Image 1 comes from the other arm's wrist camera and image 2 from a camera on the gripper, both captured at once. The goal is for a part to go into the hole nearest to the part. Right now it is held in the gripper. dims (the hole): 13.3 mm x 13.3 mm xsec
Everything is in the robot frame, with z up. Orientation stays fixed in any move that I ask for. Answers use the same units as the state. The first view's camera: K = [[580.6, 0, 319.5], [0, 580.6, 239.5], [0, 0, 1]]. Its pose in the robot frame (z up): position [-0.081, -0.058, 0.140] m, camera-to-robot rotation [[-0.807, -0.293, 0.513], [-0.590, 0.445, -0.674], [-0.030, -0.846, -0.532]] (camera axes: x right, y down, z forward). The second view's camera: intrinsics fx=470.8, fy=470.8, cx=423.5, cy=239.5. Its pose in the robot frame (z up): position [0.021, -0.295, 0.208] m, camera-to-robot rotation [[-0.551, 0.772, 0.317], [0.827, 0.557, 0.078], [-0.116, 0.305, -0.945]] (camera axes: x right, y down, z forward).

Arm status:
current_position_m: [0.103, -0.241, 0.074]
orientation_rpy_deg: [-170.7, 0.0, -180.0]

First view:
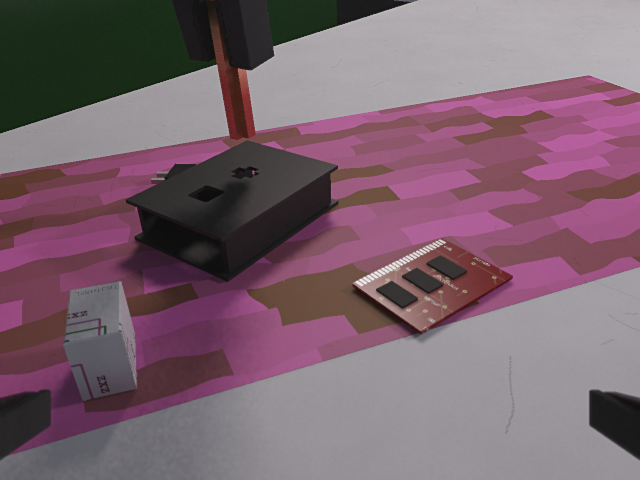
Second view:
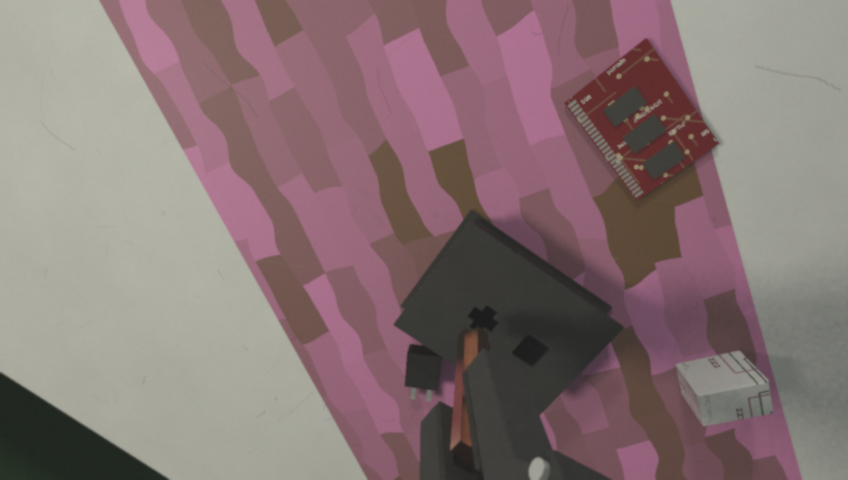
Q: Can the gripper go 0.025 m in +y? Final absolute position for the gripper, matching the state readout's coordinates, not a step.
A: [0.103, -0.216, 0.074]
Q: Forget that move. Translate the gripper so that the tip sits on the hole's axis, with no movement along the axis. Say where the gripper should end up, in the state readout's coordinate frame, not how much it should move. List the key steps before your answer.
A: Now at [0.103, -0.241, 0.074]
Move by [-0.002, 0.003, 0.000]
x: 0.103 - 0.002 = 0.101
y: -0.241 + 0.003 = -0.238
z: 0.074 + 0.000 = 0.074
So: [0.101, -0.238, 0.074]
